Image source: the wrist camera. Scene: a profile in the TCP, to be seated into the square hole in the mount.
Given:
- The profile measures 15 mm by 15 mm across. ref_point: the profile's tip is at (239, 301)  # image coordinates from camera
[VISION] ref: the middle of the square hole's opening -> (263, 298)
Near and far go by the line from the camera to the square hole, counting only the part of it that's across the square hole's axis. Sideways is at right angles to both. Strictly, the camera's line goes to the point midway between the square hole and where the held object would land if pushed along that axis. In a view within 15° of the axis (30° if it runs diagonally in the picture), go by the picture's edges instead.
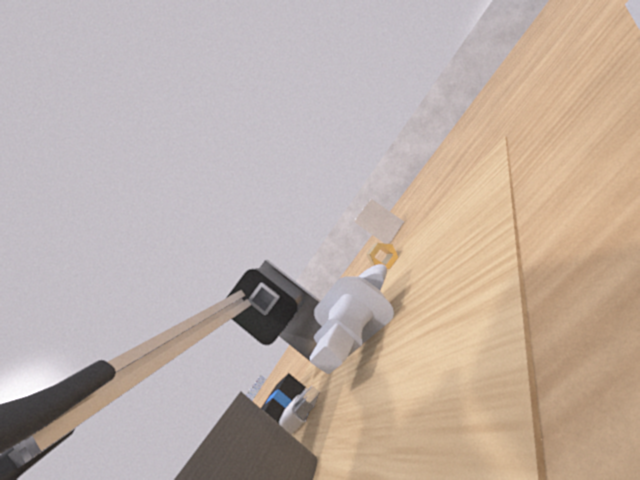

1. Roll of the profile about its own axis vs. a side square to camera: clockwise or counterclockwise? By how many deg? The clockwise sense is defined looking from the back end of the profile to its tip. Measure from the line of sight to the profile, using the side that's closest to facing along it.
counterclockwise, 4°

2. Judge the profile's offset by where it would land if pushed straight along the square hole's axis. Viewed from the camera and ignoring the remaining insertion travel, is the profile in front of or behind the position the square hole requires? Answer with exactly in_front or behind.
behind

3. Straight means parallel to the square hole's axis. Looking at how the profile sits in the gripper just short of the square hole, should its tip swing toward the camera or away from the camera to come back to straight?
Its tip should swing 10° away from the camera.

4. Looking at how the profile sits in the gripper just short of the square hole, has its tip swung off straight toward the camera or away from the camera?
Its tip has swung 10° toward the camera.

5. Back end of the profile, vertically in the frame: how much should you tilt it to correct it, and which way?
5°, up

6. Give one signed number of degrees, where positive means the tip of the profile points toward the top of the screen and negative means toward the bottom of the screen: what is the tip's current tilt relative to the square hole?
5

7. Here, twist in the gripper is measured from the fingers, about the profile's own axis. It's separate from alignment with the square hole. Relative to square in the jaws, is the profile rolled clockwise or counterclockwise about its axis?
clockwise

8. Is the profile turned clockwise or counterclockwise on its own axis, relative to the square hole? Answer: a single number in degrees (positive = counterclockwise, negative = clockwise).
-18

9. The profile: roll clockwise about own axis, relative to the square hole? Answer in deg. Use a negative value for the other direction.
18

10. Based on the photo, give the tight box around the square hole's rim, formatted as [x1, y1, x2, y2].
[251, 286, 275, 311]

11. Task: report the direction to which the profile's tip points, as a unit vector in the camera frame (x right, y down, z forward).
[0.21, -0.08, 0.97]

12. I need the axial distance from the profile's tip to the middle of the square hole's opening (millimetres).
12 mm

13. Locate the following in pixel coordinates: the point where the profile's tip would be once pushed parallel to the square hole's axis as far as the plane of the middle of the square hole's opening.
(245, 299)
